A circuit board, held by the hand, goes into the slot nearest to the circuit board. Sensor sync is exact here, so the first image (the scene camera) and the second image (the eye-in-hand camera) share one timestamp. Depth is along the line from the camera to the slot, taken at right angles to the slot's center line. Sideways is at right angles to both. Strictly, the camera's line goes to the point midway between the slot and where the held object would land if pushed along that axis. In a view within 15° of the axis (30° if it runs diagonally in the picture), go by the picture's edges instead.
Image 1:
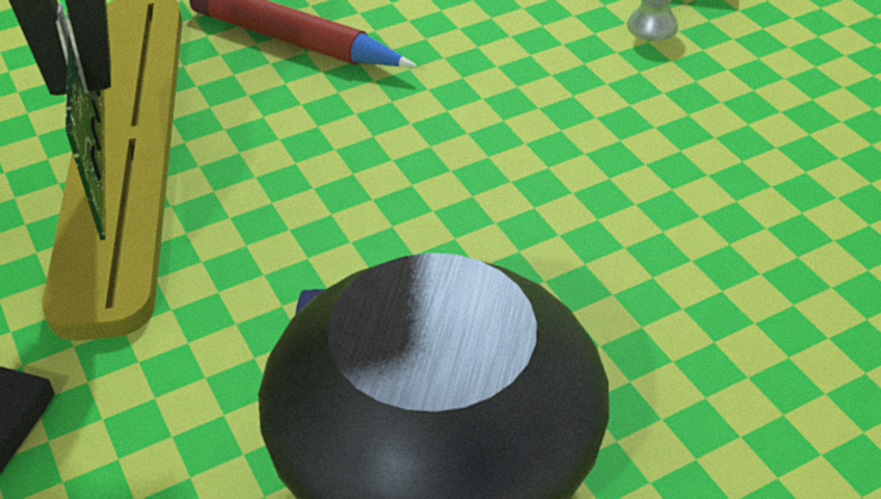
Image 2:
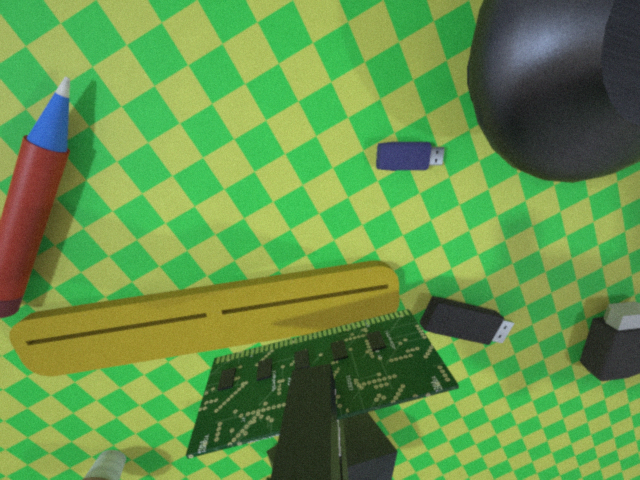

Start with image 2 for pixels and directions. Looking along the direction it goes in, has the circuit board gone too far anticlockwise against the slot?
Yes

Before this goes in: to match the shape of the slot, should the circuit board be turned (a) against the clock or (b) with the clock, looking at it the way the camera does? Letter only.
b
